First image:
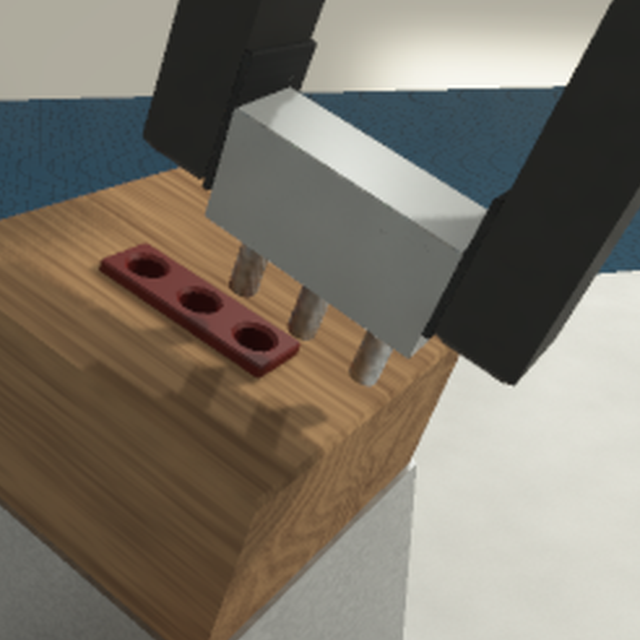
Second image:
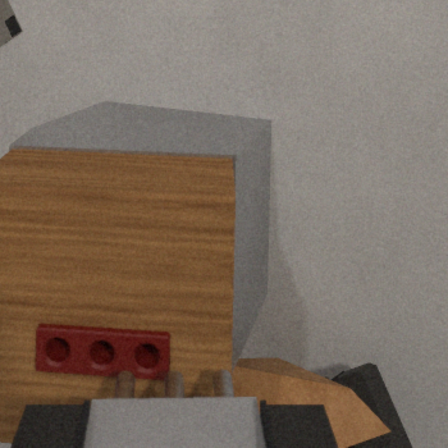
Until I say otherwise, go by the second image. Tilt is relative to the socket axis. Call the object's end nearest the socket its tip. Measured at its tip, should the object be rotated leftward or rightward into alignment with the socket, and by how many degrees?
Rightward, 5.9°

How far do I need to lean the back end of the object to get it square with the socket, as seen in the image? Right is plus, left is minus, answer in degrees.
-5.9°

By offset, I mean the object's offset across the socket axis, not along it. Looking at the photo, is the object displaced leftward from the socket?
No

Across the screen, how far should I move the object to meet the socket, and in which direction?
19.4 mm to the left

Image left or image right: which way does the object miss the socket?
Image right

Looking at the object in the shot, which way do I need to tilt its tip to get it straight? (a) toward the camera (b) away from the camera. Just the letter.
b

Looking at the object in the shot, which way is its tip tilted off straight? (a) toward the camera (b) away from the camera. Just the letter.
a
